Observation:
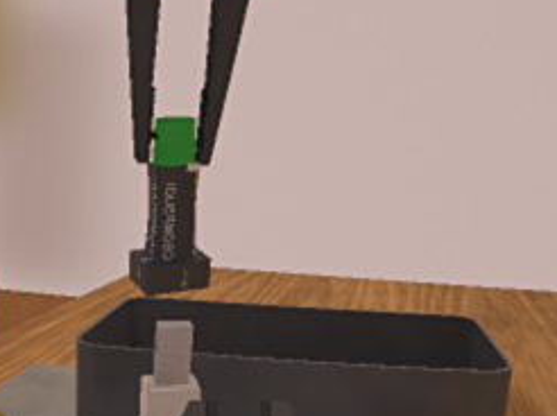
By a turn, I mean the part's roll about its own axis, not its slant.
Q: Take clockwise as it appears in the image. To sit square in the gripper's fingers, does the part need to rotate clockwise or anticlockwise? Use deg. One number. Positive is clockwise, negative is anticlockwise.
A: 12
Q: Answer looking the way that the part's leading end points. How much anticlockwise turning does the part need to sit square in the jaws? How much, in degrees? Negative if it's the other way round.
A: -12
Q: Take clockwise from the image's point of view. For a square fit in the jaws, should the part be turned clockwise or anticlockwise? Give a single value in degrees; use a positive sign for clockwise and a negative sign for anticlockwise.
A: 12
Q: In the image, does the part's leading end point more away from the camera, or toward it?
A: away
